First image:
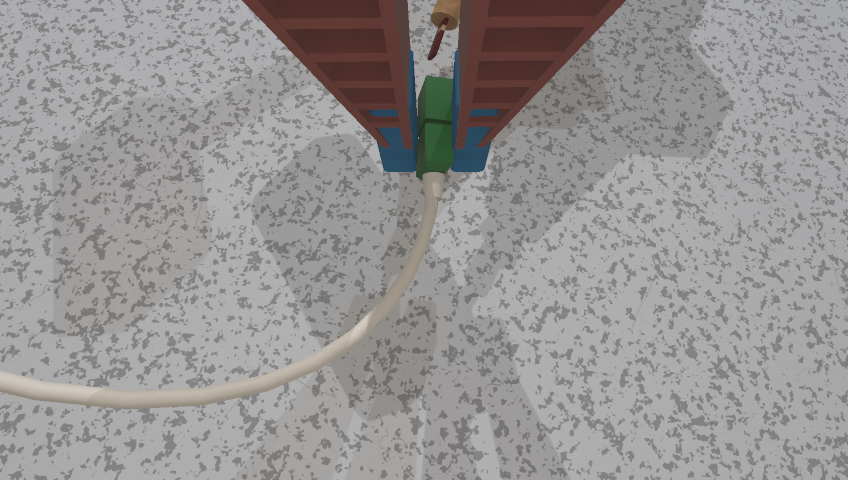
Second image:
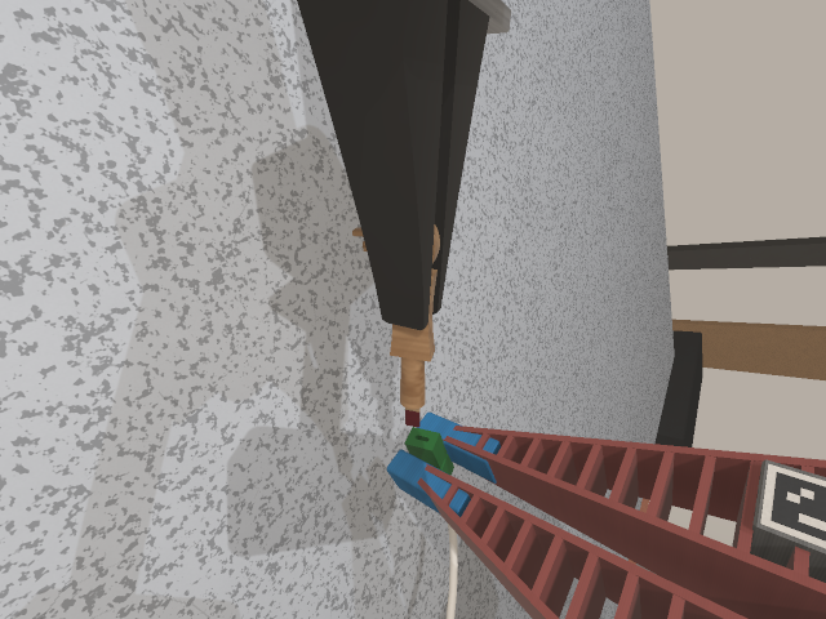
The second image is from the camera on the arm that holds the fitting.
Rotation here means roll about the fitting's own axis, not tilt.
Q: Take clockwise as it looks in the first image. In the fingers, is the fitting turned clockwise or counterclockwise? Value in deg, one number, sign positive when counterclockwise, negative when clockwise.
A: -9

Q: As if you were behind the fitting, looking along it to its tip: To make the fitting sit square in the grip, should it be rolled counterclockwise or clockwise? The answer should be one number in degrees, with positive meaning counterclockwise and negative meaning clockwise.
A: -9
